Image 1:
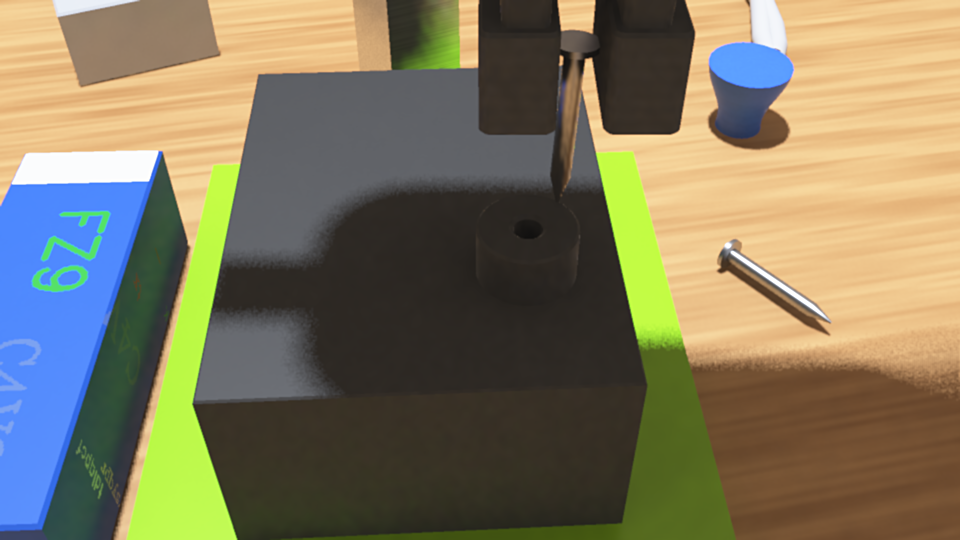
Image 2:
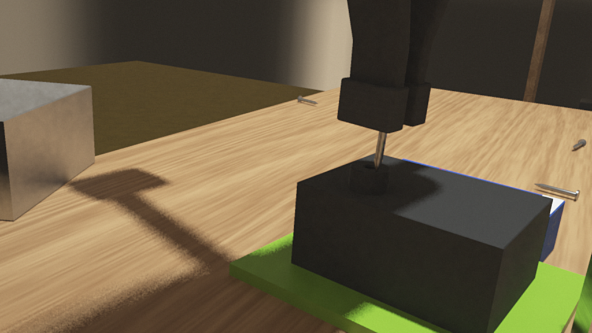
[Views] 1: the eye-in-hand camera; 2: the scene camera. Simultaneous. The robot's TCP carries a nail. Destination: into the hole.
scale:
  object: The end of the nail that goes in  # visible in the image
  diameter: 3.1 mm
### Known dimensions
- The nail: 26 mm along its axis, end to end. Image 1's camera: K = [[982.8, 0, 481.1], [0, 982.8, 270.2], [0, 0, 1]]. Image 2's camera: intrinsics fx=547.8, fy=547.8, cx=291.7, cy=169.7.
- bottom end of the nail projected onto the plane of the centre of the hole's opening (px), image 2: (376, 172)
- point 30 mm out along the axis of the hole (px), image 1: (535, 49)
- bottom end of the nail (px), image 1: (557, 201)
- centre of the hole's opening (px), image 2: (370, 166)
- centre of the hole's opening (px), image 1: (528, 226)

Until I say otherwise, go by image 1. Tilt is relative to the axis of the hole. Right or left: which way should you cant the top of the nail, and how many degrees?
Left, 2.5 degrees
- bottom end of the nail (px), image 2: (376, 172)

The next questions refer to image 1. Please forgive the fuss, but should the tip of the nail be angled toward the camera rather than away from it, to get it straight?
No

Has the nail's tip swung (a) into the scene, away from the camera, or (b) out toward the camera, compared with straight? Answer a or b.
b
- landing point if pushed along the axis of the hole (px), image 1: (557, 202)
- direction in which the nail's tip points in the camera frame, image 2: [-0.10, 0.91, 0.40]

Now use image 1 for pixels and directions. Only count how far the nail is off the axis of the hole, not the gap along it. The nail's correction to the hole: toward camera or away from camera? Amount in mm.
Toward camera, 5.9 mm.

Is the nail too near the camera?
No
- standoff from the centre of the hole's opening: 0.2 mm
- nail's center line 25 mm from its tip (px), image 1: (575, 51)
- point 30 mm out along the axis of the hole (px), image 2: (379, 89)

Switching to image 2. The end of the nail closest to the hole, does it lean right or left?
It leans left.
